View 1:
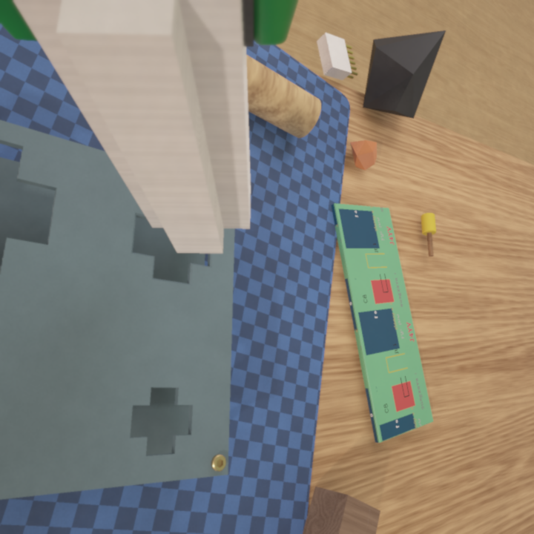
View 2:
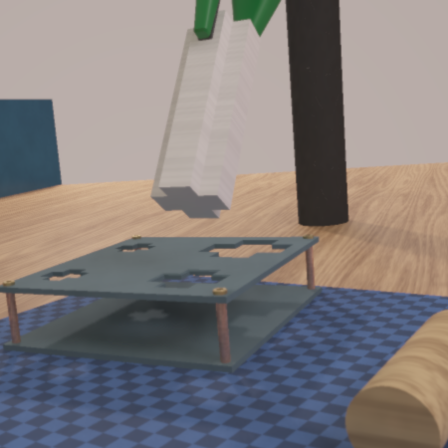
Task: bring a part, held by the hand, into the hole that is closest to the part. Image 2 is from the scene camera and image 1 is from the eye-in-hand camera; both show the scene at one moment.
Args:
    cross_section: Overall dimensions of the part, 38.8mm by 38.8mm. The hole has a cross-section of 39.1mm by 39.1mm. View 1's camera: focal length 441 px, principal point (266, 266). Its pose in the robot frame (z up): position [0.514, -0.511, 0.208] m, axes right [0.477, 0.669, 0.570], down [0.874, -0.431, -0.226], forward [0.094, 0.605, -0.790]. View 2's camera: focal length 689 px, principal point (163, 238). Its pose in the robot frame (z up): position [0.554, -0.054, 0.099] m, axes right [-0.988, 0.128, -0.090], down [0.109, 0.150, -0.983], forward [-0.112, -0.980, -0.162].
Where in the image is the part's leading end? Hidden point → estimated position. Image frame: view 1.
(202, 207)

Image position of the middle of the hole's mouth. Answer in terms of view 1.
(175, 241)

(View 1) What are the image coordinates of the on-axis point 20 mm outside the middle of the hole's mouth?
(193, 229)

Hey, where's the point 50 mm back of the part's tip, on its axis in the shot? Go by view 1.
(182, 137)

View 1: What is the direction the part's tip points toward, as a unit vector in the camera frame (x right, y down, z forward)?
[-0.02, 0.29, 0.96]

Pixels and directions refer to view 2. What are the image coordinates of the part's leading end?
(189, 203)

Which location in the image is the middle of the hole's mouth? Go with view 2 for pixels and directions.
(188, 278)

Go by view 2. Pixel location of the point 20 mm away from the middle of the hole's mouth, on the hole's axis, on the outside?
(185, 241)

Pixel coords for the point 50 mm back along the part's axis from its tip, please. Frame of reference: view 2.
(206, 121)

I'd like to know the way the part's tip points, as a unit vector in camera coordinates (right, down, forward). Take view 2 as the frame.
[-0.19, 0.92, -0.34]

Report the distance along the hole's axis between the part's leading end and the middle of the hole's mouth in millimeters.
39.3 mm

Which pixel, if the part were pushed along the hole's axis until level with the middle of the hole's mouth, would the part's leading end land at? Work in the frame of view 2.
(196, 276)

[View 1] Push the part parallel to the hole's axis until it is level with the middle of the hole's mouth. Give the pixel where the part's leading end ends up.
(164, 235)

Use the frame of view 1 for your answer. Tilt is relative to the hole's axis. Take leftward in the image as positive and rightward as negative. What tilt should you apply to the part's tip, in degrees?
33°

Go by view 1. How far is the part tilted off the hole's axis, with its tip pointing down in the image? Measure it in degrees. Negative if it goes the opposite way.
+1

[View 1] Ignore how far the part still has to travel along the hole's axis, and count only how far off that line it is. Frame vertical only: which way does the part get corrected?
Toward the bottom

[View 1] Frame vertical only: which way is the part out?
Toward the top

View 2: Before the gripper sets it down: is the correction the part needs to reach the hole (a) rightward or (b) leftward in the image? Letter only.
b
